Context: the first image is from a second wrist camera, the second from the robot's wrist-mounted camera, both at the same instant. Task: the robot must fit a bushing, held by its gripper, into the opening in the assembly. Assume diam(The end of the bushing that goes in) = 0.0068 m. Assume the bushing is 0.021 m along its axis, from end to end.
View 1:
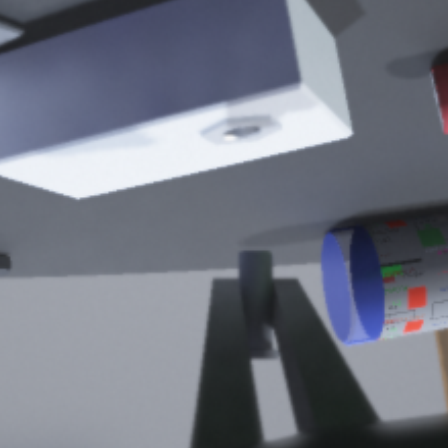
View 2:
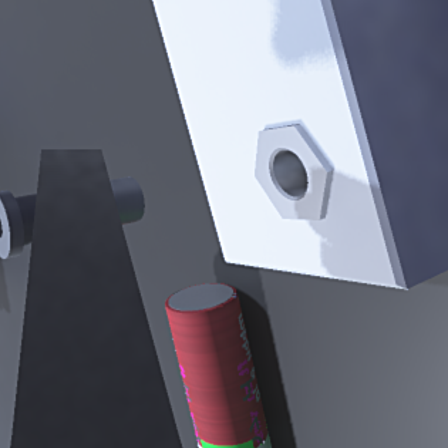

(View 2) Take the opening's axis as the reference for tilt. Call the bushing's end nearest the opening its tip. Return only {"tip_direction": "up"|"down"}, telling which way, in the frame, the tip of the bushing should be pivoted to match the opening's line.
{"tip_direction": "up"}
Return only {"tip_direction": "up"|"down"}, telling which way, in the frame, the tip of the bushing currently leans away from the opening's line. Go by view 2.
{"tip_direction": "down"}
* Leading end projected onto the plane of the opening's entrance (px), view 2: (254, 157)
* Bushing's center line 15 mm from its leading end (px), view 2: (40, 217)
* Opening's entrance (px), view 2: (287, 174)
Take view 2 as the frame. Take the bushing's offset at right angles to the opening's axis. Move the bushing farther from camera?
No
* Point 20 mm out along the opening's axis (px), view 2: (177, 214)
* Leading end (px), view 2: (132, 199)
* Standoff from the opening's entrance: 22.8 mm
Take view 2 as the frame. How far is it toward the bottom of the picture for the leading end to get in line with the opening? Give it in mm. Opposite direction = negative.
4.2
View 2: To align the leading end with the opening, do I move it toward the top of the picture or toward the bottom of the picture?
Down
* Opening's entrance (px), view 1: (241, 133)
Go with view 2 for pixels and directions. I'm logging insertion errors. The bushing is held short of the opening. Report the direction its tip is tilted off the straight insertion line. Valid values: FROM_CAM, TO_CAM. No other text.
FROM_CAM
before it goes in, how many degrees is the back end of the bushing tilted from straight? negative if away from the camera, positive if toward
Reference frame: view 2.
+4°
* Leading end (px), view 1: (255, 252)
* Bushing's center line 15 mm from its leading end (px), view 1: (255, 327)
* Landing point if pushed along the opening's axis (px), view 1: (239, 143)
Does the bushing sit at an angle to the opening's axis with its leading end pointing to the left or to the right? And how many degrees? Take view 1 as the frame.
Right, 8°
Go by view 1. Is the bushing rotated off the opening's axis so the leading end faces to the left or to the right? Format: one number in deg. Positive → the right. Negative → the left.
8
